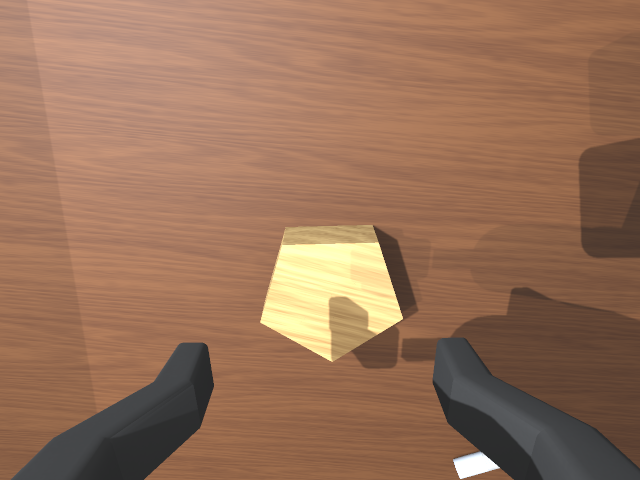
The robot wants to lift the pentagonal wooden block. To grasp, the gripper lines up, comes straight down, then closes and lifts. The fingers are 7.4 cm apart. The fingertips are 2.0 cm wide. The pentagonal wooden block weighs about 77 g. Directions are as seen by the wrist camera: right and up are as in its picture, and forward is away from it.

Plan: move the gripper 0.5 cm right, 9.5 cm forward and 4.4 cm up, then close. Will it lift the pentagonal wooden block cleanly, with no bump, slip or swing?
Yes
